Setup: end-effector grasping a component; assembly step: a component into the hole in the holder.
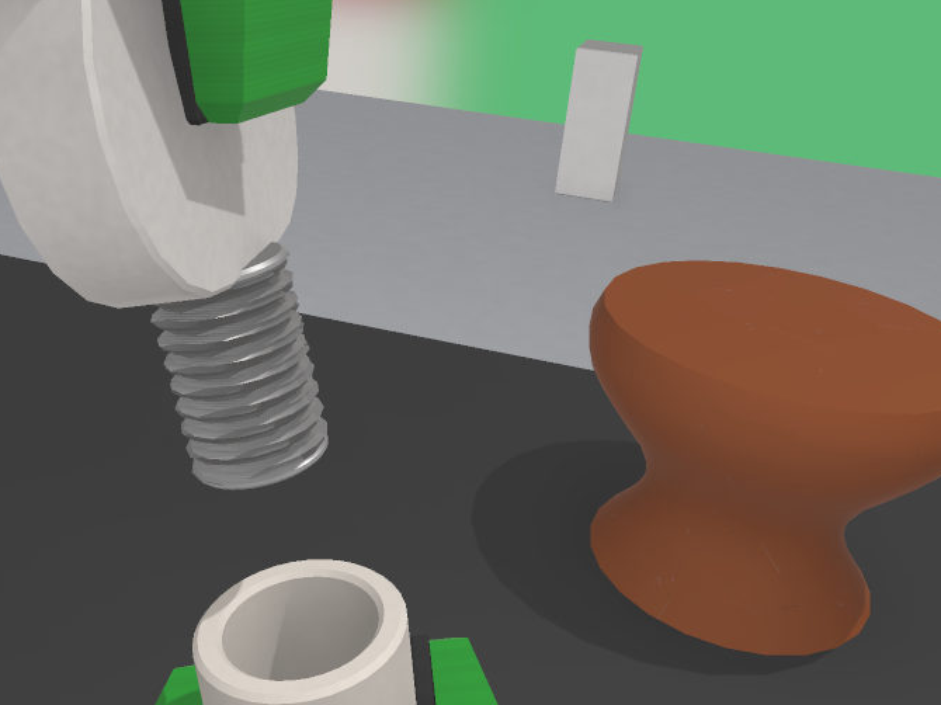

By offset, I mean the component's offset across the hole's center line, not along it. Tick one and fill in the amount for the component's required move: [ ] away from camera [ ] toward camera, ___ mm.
Toward camera, 6.6 mm

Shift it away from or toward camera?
Toward

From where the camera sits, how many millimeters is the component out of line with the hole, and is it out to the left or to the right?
0.8 mm, to the left

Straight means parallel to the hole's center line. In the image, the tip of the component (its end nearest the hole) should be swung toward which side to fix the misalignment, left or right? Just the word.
left

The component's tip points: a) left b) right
b

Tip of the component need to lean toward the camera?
No
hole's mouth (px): (300, 620)
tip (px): (262, 457)
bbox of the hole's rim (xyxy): [220, 572, 378, 676]
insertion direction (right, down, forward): [0.08, 0.92, 0.37]
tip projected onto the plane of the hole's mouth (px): (280, 567)
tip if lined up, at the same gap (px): (281, 502)
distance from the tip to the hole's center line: 0.0067 m
